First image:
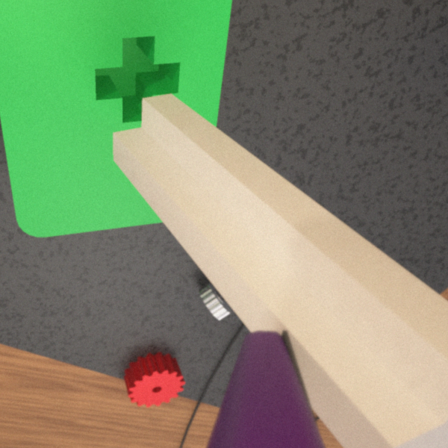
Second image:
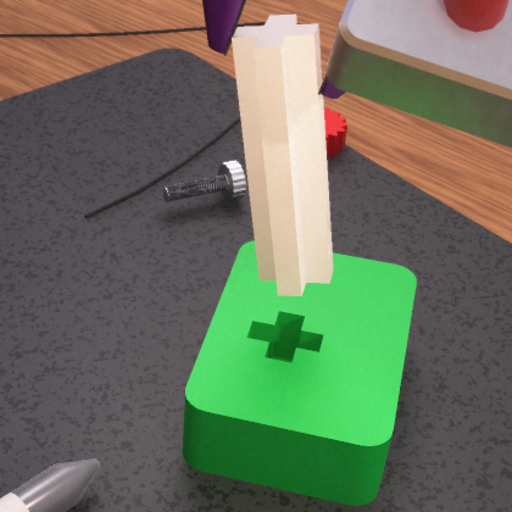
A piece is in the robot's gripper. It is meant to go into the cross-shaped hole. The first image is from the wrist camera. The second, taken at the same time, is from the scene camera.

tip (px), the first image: (154, 138)
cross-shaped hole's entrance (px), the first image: (137, 81)
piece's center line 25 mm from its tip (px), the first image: (197, 180)
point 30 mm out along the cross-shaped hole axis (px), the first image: (164, 118)
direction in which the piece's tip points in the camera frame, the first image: [-0.36, -0.53, 0.77]
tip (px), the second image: (296, 275)
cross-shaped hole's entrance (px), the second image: (285, 336)
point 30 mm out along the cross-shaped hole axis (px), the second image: (293, 273)
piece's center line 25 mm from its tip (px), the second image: (291, 217)
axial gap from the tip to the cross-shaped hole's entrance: 22 mm
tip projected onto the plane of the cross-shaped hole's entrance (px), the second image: (290, 320)
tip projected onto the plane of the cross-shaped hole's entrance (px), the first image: (137, 110)
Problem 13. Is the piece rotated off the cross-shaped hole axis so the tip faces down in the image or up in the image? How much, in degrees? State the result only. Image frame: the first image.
1° up
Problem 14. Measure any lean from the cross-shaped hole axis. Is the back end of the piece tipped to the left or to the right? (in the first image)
right
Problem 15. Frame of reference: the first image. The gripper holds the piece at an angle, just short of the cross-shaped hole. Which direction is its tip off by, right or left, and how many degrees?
Left, 10 degrees
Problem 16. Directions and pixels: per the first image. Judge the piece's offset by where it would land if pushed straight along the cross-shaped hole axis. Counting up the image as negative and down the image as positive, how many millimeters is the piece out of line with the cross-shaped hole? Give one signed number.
+10 mm
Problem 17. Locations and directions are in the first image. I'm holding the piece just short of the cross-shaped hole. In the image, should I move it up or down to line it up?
up
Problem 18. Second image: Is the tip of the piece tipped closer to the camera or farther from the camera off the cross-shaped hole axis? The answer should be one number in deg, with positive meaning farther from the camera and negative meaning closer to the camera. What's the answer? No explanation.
-2
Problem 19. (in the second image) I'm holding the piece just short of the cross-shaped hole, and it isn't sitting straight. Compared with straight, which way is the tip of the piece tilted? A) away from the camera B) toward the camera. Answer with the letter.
B
